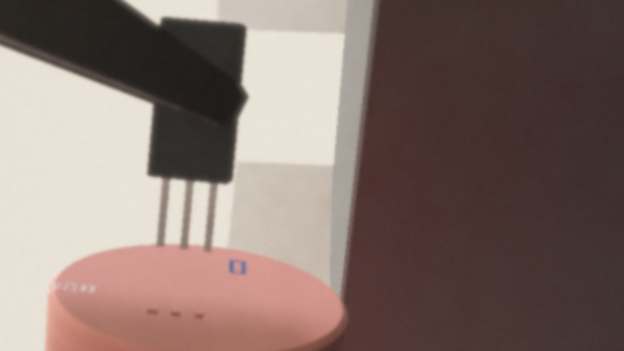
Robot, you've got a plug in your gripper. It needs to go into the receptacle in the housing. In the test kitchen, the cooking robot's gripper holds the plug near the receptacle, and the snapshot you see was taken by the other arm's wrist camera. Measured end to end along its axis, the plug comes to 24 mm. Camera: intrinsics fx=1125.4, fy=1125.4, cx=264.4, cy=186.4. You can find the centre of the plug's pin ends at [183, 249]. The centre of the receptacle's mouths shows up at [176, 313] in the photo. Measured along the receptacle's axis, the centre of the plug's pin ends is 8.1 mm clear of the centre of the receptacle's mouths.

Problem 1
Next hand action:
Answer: Swing the plug's rear end 11.7° towards the camera, pivoting on its leading end. Roll it 8.7° counterclockwise, as seen from its rear end. Move the plug 1.7 mm away from the camera. Then guide it straight in.

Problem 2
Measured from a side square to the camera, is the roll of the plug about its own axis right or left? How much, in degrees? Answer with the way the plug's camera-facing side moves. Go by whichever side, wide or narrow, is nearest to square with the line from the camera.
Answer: 9.9° left

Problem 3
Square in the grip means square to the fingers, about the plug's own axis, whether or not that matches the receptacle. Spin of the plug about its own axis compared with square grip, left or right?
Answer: Left
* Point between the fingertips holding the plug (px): [222, 109]
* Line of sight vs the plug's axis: 82.0°
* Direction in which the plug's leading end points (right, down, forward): [-0.09, 0.99, 0.08]
